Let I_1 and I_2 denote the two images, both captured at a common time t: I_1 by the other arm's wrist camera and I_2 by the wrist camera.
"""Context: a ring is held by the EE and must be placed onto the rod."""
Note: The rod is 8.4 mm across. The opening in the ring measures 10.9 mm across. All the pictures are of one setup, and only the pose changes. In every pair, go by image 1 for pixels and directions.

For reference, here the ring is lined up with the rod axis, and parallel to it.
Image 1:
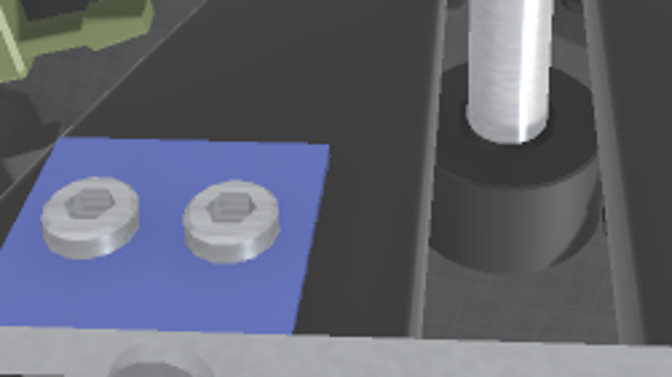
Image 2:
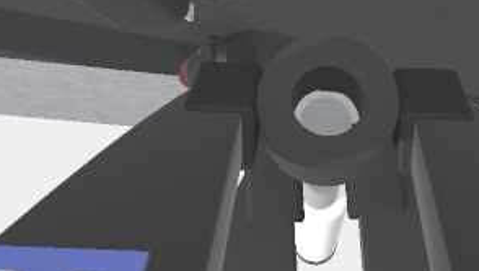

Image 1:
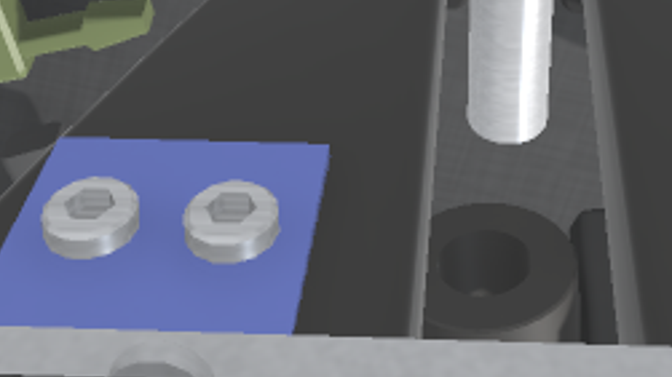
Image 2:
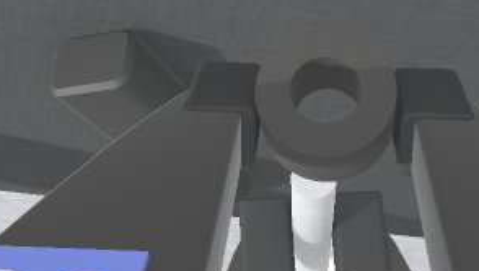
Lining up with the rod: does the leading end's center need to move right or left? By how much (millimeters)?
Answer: 2.0 mm right
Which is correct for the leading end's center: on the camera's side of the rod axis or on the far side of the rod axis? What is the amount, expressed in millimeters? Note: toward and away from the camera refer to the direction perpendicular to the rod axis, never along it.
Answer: 0.4 mm to the far side
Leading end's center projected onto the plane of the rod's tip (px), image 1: x=488, y=113

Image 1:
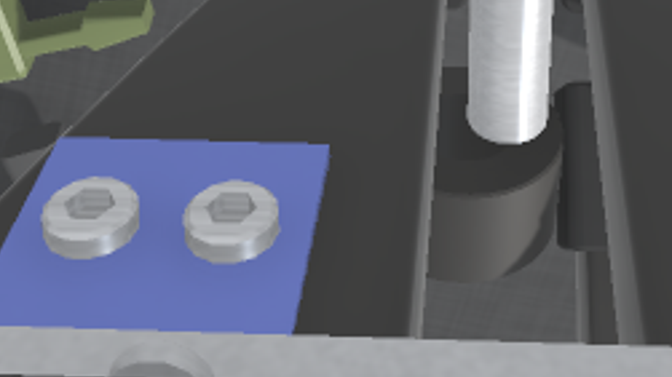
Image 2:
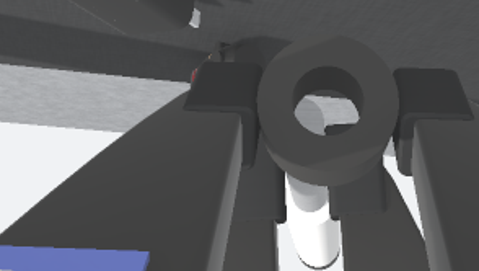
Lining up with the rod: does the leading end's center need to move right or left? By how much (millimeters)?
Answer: 4.5 mm right
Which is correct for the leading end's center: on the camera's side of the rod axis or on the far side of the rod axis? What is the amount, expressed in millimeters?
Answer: 0.5 mm to the camera's side
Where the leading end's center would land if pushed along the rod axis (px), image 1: x=464, y=118
